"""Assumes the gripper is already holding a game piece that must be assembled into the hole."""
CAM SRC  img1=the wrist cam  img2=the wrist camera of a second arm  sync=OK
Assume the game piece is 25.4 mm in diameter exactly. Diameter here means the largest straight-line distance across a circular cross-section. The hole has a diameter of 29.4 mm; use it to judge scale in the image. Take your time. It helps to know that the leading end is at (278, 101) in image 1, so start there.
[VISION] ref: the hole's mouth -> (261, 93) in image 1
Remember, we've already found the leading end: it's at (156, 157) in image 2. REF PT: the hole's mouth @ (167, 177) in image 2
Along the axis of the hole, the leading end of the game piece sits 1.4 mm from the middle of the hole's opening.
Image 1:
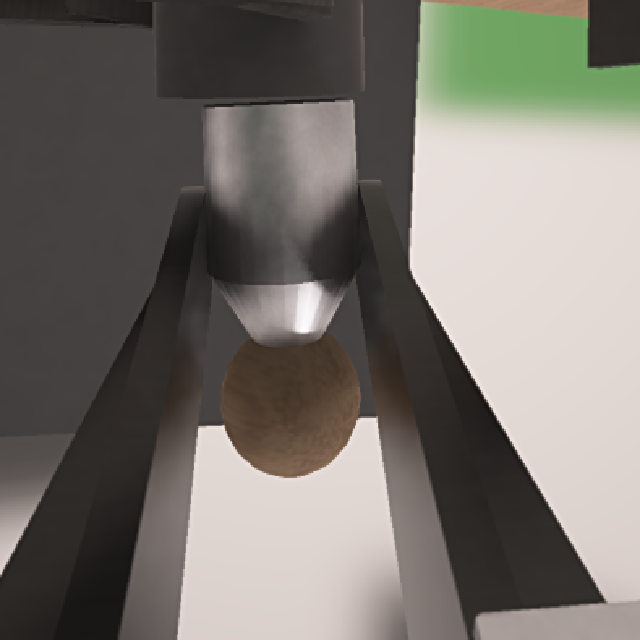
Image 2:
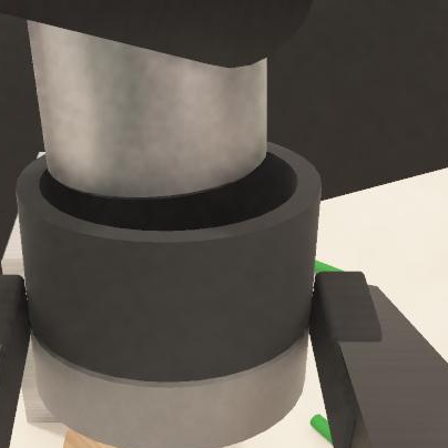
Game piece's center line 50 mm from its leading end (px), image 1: (291, 407)
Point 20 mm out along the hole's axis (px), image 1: (263, 213)
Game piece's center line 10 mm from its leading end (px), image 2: (150, 71)
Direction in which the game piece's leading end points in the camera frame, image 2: [0.07, 0.86, 0.50]
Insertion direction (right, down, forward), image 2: [0.02, 0.87, 0.49]
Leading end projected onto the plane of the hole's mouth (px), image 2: (156, 169)
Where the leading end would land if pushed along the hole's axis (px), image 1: (278, 92)
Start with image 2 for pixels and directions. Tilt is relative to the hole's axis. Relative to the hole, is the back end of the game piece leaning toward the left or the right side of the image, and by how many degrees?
Toward the left side, 3 degrees
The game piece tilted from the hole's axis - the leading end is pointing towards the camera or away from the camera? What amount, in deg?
Away, 1°
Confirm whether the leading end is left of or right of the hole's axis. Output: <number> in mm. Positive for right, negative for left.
-1.3
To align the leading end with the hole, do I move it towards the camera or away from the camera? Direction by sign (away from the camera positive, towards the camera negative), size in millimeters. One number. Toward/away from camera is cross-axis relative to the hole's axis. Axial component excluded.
-2.5
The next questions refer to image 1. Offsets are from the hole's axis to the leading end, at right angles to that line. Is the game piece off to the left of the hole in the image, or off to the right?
It's off to the right.
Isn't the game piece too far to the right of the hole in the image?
Yes
